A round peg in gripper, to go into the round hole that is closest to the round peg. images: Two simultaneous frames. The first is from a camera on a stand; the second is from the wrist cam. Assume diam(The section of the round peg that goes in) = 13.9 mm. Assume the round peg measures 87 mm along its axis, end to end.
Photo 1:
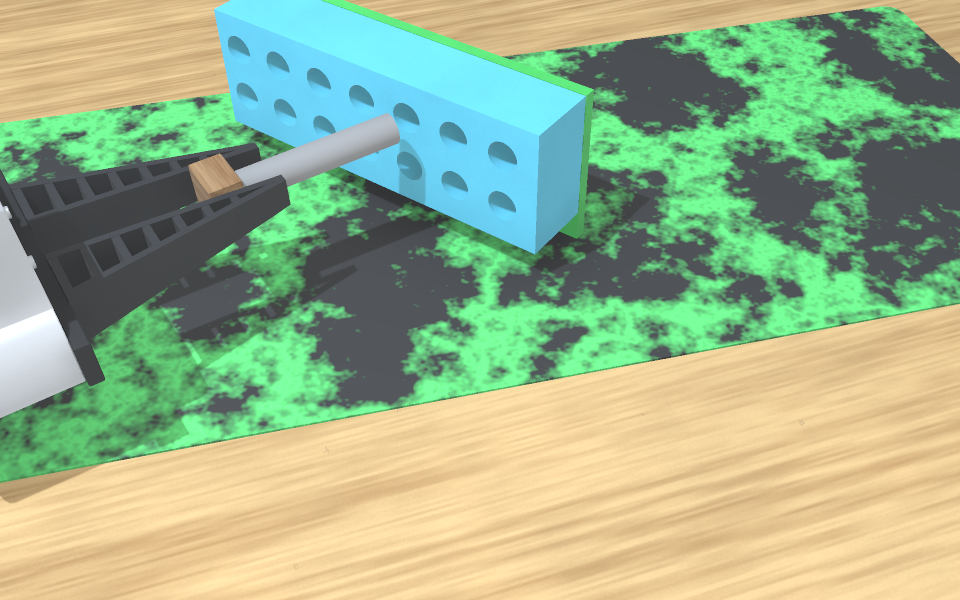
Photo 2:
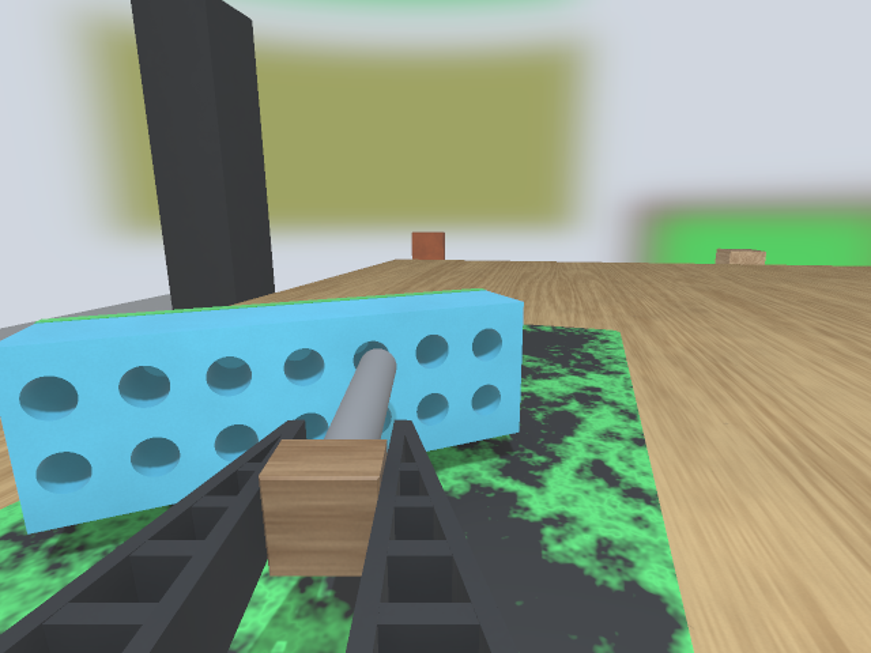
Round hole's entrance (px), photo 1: [406, 118]
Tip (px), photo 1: [392, 128]
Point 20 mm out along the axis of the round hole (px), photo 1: [377, 139]
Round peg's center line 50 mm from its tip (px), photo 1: [287, 169]
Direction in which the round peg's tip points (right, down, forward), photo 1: [0.84, -0.40, 0.36]
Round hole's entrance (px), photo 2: [371, 359]
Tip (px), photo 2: [378, 366]
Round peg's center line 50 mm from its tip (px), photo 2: [355, 432]
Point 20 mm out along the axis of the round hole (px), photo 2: [385, 374]
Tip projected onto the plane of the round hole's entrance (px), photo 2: [371, 358]
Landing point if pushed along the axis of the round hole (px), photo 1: [406, 118]
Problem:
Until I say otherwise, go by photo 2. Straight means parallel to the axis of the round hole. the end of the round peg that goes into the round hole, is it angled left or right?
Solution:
right
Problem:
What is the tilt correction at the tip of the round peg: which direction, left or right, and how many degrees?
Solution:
Left, 22°
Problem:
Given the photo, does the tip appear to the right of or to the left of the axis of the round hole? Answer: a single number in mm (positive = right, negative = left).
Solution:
-0.1
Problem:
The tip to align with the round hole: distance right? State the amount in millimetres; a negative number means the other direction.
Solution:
+0.1
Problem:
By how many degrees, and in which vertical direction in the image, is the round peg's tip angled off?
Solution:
2° up
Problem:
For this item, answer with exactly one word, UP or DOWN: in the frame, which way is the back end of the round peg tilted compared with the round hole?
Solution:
DOWN
